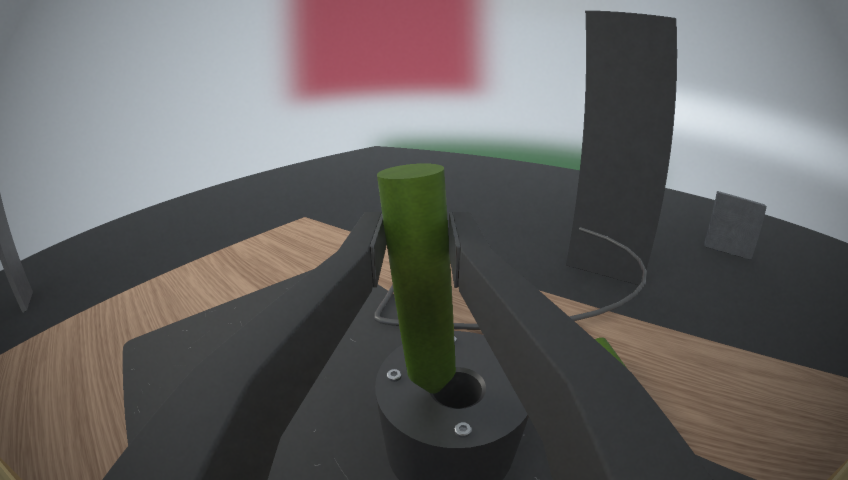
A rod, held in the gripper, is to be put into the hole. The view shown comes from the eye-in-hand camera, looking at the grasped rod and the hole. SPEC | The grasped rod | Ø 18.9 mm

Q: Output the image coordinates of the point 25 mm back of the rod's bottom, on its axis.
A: [428, 344]

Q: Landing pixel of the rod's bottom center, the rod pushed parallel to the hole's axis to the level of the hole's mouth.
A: [433, 391]

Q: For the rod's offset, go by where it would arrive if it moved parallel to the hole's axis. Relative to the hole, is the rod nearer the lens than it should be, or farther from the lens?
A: Nearer

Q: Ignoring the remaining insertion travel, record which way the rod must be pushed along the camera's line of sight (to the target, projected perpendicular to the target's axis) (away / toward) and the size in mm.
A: Away, 3.1 mm

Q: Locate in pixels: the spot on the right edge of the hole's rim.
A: [482, 387]

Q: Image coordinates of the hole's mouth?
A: [457, 386]

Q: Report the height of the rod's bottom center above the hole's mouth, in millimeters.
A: 2.4 mm

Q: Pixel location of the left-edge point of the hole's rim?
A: [432, 386]

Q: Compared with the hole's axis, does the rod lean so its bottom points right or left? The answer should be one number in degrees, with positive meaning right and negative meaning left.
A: 4.0

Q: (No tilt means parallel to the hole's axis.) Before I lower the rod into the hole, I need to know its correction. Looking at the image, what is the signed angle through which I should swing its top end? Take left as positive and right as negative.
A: -4.0°

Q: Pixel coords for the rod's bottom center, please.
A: [433, 388]
